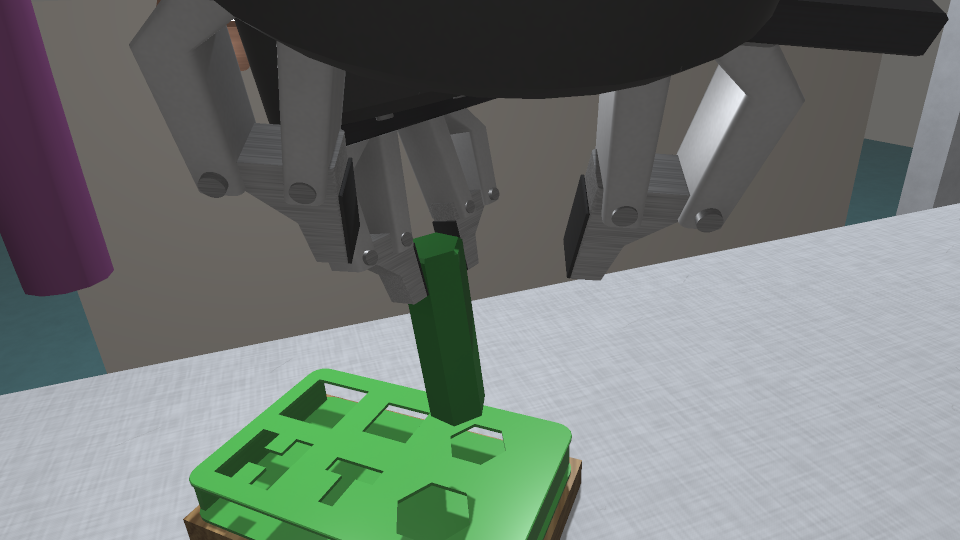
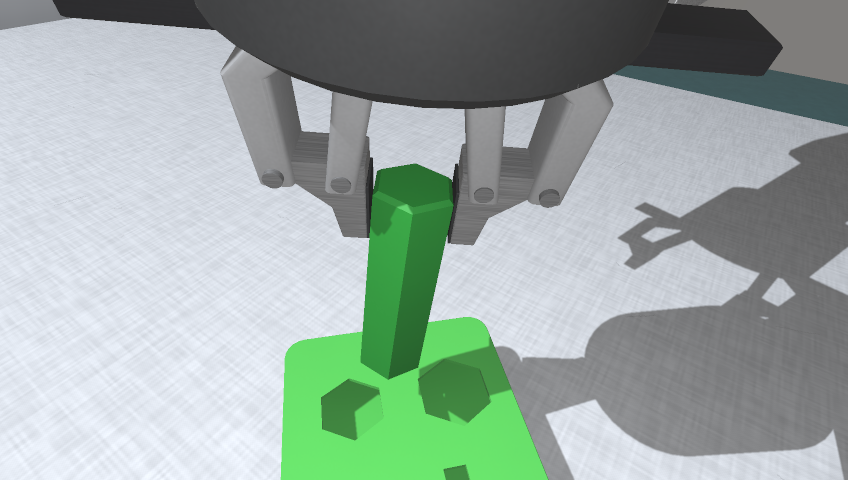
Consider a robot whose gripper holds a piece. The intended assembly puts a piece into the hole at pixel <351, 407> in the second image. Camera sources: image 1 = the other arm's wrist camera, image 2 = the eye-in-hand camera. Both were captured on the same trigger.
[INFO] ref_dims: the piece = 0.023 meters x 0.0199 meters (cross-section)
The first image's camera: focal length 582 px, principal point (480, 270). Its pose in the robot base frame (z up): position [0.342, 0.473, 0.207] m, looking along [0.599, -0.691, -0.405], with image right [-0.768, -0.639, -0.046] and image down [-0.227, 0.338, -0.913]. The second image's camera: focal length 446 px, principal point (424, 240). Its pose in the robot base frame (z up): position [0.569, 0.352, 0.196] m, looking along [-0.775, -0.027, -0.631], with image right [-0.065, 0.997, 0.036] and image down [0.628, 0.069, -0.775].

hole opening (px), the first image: (477, 443)
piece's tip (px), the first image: (458, 407)
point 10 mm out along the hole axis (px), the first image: (476, 424)
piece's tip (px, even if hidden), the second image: (390, 353)
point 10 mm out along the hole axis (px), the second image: (350, 393)
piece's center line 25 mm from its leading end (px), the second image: (397, 306)
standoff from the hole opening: 30.2 mm
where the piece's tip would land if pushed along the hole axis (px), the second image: (391, 399)
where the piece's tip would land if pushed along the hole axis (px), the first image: (463, 467)
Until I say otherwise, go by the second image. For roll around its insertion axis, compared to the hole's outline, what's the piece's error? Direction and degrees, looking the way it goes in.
Clockwise 13°
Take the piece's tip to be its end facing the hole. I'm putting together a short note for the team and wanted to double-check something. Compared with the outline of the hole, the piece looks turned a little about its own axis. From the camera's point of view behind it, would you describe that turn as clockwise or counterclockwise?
Clockwise
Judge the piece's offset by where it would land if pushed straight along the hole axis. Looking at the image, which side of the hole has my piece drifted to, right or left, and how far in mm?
Right, 15.5 mm
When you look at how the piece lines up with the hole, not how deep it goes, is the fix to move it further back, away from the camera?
No
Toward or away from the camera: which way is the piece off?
Away from the camera
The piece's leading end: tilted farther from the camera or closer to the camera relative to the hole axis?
farther
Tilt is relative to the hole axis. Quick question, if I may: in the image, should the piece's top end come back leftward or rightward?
It should come back 5° leftward.
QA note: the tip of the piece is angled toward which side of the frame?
Left
